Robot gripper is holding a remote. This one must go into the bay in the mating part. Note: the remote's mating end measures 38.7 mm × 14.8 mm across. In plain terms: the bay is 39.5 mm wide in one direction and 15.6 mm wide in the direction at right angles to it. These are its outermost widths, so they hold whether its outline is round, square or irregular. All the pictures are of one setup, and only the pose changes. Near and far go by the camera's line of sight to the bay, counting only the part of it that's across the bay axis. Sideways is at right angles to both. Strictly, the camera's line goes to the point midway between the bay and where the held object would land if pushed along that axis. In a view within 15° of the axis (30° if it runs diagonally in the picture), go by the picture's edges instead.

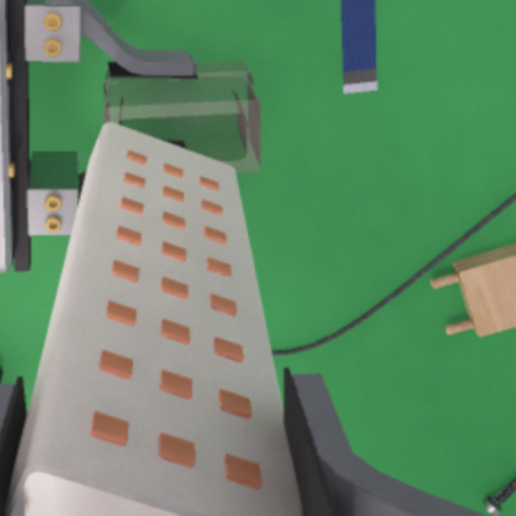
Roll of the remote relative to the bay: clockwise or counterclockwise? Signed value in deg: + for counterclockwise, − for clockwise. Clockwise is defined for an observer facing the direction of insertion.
-24

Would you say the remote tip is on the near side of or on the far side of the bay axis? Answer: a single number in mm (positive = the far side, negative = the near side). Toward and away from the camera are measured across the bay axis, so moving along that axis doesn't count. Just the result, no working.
-2.4

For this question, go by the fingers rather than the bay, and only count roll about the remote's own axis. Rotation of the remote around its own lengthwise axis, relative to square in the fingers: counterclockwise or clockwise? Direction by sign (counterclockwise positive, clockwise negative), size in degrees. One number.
-24

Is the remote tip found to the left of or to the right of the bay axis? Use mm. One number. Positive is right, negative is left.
-6.7

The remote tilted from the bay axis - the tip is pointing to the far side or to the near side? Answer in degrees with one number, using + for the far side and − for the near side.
-2

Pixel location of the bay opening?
(182, 139)

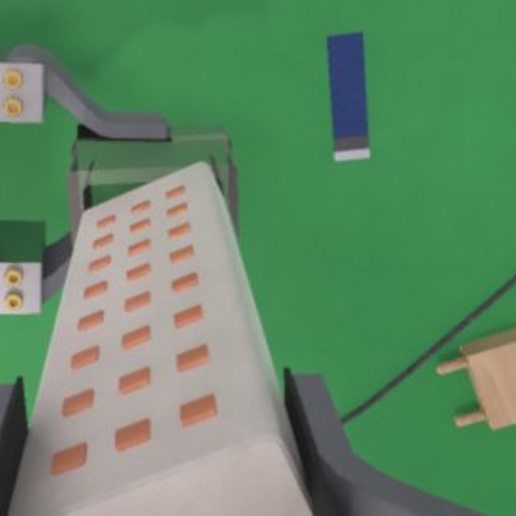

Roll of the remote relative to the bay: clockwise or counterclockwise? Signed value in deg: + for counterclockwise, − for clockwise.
+22

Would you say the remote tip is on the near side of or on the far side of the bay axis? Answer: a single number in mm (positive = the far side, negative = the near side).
-0.1

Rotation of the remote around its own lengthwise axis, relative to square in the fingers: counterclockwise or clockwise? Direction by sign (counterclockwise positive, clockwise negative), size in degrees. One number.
+22

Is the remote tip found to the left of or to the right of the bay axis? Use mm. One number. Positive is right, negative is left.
-0.1

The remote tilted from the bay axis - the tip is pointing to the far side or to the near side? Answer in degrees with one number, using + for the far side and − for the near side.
0

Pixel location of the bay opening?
(153, 208)

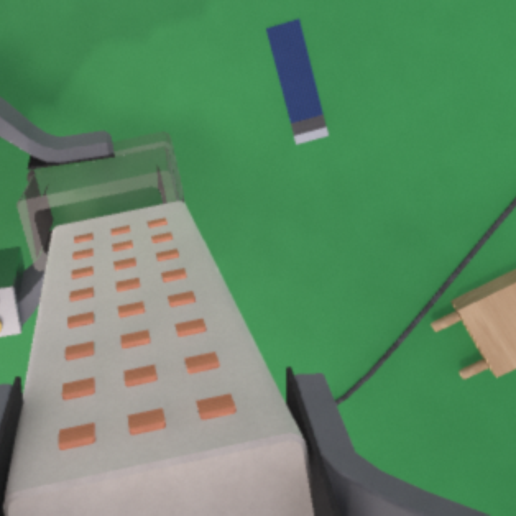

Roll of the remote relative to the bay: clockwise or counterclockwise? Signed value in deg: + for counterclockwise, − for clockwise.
-2

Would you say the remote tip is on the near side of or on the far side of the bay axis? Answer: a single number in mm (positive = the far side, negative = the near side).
-2.1

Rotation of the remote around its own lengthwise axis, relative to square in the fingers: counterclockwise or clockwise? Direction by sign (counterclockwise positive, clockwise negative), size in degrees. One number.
+8

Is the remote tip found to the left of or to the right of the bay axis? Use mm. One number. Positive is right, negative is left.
+7.1

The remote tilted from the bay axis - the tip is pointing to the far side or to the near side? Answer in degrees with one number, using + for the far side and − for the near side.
+6

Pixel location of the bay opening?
(101, 221)

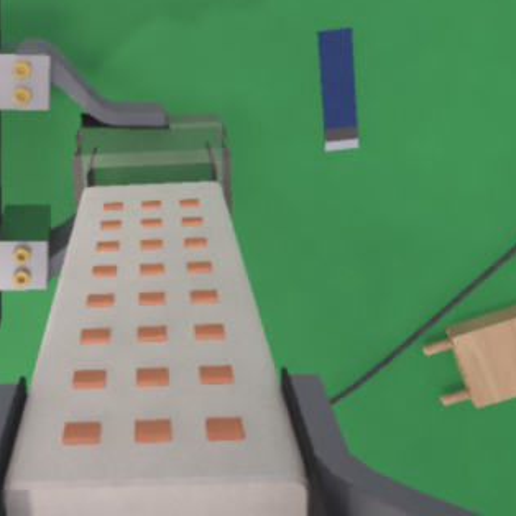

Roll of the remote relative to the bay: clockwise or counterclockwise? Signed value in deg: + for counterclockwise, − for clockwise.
0

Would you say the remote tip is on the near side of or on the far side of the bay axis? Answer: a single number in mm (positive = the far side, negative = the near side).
0.0

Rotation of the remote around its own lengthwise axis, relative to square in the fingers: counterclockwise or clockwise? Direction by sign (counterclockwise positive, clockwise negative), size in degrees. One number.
0

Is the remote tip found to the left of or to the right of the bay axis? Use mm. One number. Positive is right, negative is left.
0.0

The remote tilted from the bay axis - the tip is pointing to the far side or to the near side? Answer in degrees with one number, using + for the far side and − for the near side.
0

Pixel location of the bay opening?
(152, 189)

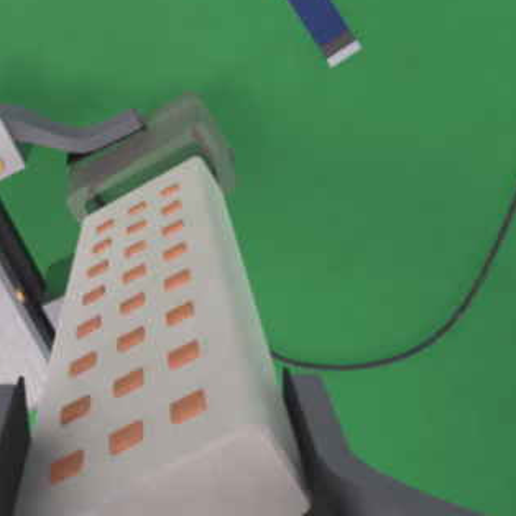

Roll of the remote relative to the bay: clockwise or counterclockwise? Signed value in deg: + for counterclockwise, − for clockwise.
0

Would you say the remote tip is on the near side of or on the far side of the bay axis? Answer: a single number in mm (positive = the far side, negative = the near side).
+0.3

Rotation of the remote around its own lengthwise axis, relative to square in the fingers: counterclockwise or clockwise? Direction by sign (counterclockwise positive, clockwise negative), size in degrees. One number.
+28

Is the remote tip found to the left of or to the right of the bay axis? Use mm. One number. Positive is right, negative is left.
+0.2

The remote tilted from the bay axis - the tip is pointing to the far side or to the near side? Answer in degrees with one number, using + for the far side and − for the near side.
0

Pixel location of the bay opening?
(151, 193)

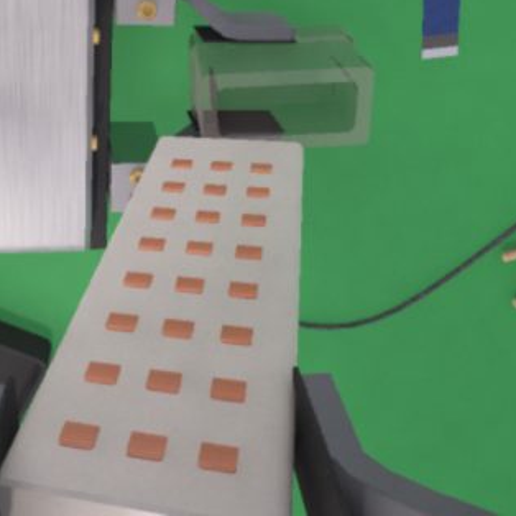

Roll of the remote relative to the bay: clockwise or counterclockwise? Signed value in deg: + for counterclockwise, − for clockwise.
0

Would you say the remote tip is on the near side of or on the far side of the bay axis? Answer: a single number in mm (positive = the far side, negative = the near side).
+2.2

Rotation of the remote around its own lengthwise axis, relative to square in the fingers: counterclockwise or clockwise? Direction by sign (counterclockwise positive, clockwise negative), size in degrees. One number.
0

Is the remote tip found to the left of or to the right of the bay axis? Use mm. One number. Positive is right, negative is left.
-19.8

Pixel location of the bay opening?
(286, 110)

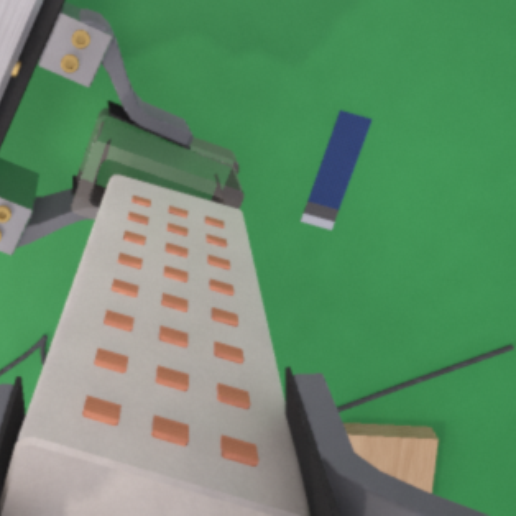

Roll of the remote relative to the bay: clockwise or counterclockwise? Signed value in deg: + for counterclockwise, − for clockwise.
+4

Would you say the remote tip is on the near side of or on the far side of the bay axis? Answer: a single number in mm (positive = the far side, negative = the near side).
-0.7

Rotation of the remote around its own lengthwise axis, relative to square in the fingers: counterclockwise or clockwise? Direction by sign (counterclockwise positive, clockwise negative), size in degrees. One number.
-19

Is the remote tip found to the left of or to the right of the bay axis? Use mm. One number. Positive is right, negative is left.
+4.0

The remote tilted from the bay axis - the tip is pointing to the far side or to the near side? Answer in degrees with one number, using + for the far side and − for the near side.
+1

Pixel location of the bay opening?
(157, 202)

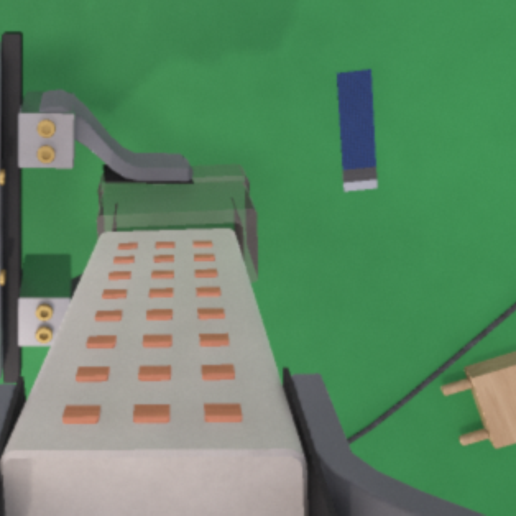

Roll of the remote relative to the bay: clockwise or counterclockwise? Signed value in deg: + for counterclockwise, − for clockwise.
0

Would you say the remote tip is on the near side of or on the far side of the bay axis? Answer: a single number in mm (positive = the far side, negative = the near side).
-3.2

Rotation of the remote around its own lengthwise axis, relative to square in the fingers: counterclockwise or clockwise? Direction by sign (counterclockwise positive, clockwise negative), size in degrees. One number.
0

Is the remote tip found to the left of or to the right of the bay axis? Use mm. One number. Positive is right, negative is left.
-3.1

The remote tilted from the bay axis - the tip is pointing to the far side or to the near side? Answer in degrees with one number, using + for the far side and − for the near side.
+9

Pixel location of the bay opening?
(177, 249)
